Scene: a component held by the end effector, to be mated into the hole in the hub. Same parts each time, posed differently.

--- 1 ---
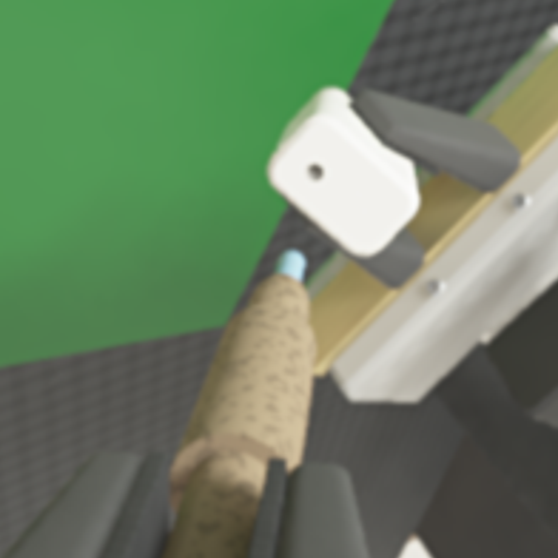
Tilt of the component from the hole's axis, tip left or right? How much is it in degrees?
0 degrees
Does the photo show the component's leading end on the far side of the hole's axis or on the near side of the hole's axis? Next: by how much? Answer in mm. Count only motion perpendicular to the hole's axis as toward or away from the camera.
0.1 mm to the far side
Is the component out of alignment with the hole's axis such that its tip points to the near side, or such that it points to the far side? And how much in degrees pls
0 degrees
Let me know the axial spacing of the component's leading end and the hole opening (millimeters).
51.8

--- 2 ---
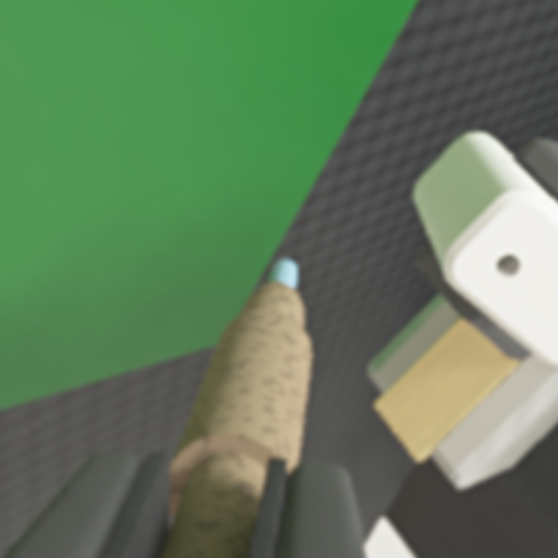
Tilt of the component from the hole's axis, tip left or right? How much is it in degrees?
3 degrees right
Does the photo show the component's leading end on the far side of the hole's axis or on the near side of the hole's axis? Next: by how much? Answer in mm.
10.2 mm to the near side
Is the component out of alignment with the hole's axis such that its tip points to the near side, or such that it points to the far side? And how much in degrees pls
5 degrees to the far side
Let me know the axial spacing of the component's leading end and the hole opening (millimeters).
2.3

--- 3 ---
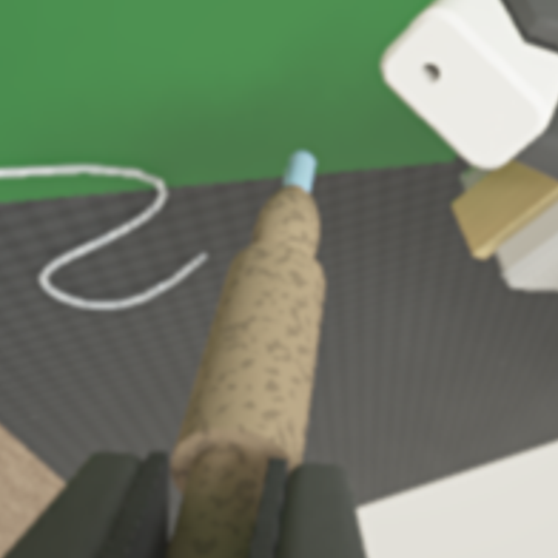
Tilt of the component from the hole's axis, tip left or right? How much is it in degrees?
18 degrees left
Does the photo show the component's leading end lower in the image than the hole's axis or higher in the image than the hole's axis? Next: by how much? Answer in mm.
1.1 mm higher
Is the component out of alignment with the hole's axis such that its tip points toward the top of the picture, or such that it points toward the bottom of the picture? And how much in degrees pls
1 degree up
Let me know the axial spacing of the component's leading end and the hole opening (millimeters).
42.1
